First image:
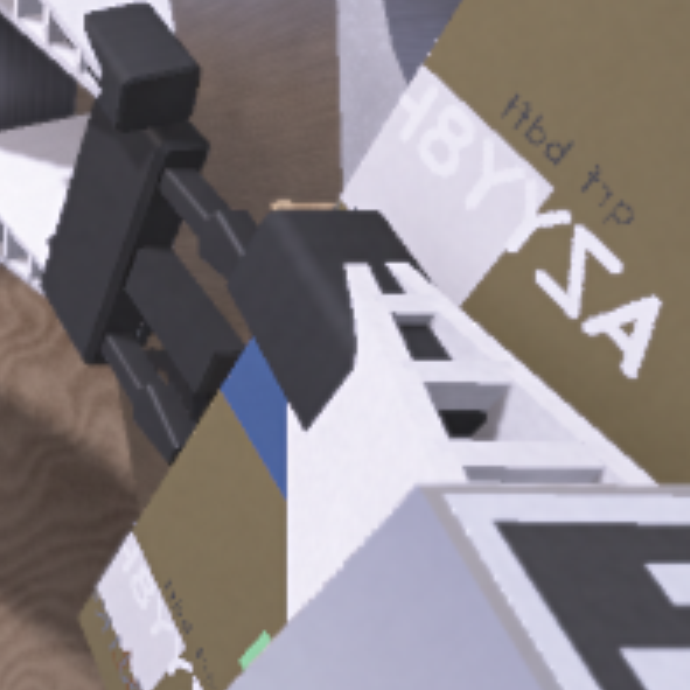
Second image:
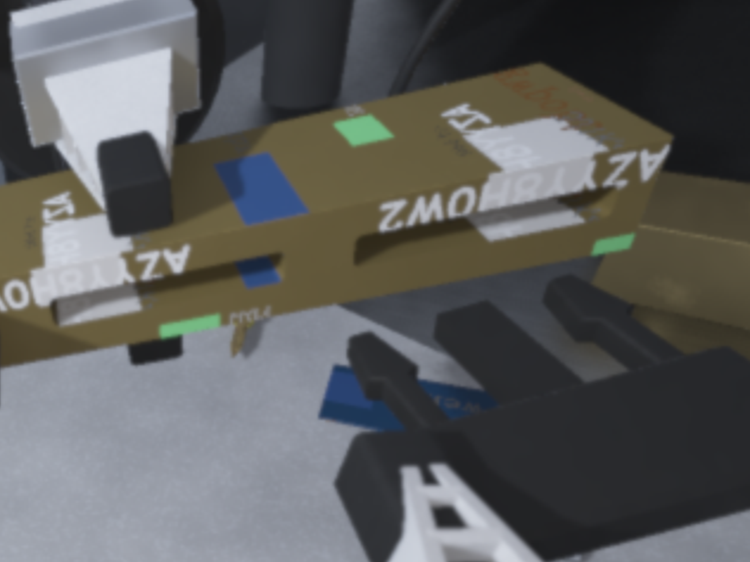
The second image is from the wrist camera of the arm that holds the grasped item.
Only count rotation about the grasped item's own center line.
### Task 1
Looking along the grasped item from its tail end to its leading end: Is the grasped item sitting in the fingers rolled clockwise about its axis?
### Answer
No

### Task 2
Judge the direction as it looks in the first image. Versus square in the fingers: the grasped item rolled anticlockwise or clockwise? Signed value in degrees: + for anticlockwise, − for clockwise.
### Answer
-13
